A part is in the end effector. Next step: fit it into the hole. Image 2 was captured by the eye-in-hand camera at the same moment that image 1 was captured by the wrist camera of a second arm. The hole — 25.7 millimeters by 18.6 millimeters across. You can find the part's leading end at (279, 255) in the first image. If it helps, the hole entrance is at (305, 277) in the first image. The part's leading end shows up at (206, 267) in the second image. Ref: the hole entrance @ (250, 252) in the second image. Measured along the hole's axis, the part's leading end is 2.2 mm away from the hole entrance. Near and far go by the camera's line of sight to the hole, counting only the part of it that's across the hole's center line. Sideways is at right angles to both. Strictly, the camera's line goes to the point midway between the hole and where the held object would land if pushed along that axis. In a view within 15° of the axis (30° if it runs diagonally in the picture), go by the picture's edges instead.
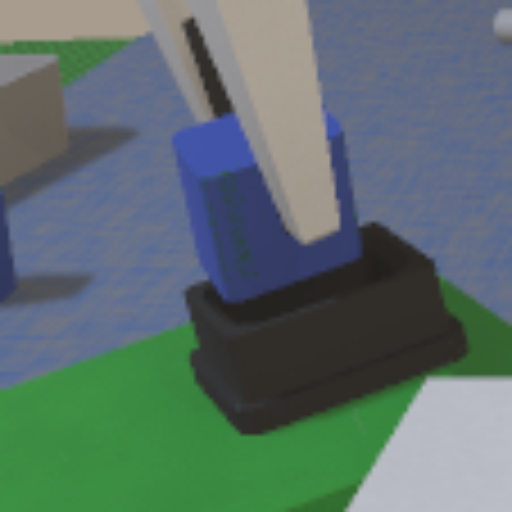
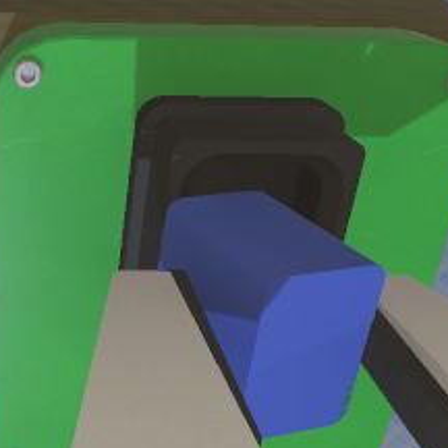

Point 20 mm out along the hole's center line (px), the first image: (273, 153)
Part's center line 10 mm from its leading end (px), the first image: (269, 201)
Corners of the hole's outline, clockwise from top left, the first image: (209, 288), (362, 234), (405, 265), (244, 323)
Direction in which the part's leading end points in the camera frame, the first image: [0.11, 0.80, 0.58]
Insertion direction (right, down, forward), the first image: [0.21, 0.91, 0.36]
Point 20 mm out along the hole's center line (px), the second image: (307, 328)
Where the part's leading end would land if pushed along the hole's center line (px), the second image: (202, 260)
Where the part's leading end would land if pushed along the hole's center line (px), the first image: (283, 268)
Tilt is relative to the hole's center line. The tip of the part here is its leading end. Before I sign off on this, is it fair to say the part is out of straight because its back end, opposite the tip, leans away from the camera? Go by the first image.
No
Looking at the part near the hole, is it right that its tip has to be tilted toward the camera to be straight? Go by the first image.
Yes
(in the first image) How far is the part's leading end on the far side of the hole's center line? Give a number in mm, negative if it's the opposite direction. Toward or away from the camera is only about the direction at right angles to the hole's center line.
6
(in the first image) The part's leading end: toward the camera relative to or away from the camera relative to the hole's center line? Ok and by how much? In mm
Away, 6 mm
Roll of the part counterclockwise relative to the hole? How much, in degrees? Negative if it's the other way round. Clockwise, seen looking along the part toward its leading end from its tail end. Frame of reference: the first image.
0.0
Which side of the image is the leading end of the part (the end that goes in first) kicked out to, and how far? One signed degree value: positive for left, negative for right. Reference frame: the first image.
3.3°
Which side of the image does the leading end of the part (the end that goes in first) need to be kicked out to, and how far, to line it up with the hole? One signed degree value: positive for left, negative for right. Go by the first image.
-3.3°
